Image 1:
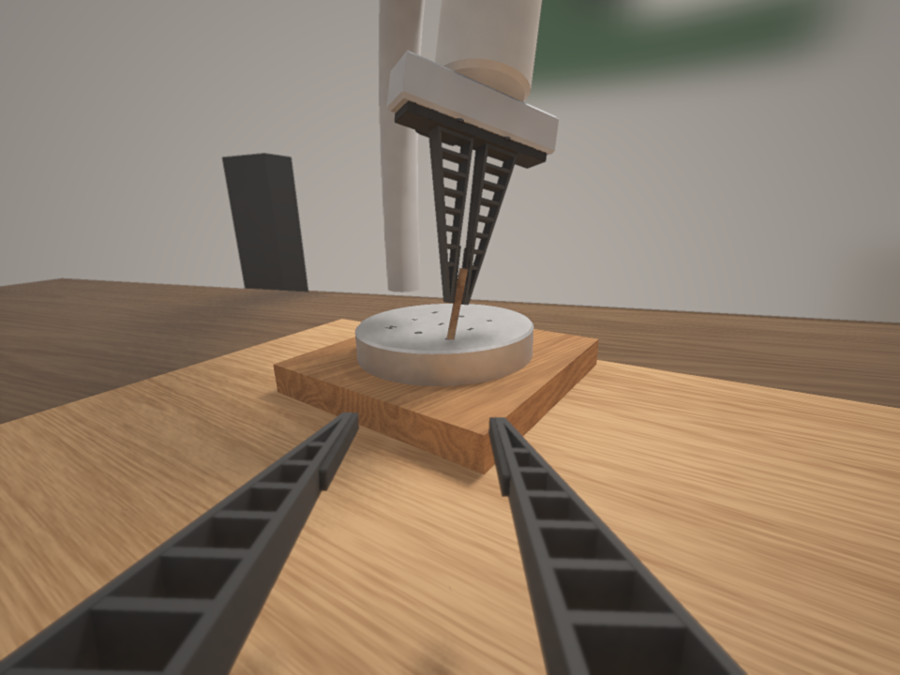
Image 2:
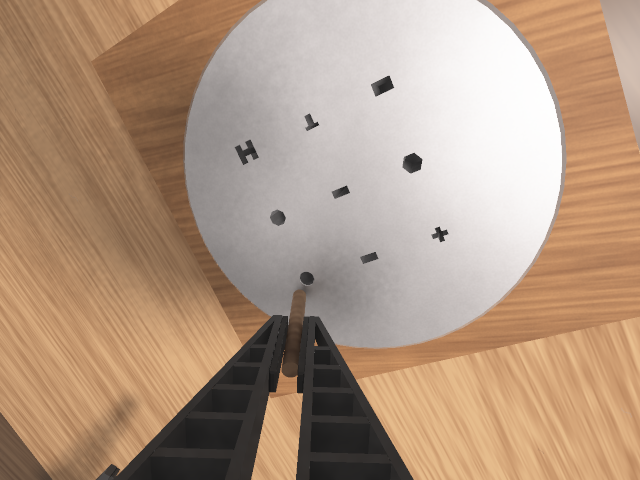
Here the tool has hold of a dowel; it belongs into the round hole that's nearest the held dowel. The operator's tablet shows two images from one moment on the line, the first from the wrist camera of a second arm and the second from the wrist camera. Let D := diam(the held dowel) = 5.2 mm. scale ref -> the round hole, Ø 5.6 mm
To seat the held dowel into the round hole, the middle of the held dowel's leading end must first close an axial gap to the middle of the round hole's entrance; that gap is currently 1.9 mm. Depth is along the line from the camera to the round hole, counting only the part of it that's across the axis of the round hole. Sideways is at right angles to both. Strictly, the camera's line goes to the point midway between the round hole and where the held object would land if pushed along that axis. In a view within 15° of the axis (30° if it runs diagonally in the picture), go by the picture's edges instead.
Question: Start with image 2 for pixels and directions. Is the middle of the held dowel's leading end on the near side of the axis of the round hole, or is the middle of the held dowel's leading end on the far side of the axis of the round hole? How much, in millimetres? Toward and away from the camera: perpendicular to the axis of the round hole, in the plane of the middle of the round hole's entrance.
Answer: 7 mm to the far side
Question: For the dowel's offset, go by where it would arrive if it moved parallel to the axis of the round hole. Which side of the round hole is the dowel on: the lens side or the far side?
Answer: the far side
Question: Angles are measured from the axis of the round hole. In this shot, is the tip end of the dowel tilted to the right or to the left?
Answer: It's tilted to the left.
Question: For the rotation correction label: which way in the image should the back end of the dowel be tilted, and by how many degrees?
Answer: Left, 11.7°
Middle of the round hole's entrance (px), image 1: (448, 338)
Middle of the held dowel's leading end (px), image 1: (450, 339)
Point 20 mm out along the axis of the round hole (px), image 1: (448, 309)
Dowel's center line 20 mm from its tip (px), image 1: (456, 308)
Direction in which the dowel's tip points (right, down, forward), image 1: [-0.18, 0.97, 0.18]
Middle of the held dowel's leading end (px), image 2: (299, 295)
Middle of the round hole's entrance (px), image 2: (306, 278)
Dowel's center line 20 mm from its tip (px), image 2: (296, 322)
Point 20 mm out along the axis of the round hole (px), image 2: (290, 302)
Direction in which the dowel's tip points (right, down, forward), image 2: [0.01, -0.33, 0.94]
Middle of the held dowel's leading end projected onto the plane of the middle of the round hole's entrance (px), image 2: (300, 293)
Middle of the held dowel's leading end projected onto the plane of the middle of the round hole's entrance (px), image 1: (450, 341)
